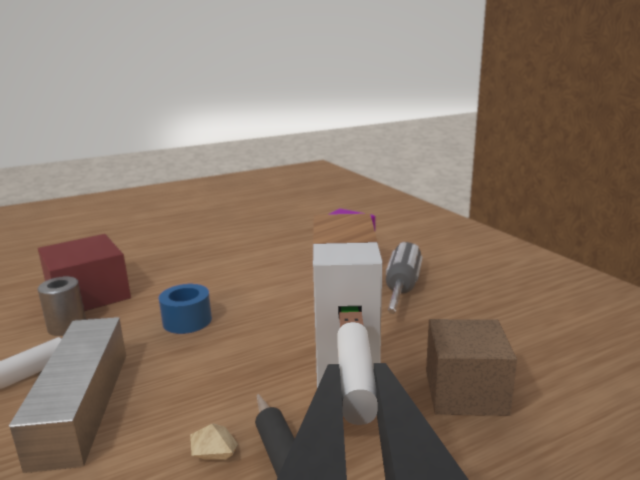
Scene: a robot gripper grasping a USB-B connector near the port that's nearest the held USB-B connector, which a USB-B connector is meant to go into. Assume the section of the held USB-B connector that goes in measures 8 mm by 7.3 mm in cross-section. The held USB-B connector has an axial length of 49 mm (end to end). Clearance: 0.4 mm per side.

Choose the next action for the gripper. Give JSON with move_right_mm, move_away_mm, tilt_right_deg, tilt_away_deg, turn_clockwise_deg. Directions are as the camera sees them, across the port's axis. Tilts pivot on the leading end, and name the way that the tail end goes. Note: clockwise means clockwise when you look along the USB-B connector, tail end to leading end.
{"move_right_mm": 0.0, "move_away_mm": -0.2, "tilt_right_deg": 0, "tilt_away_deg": 0, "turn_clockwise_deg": 0}
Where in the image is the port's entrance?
x=350, y=315
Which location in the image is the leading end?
x=350, y=320
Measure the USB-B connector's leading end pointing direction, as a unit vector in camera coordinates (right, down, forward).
[0.00, -0.36, 0.93]
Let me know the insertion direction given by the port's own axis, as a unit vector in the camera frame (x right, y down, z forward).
[0.00, -0.36, 0.93]
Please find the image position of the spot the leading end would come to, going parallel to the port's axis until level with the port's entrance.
x=350, y=315
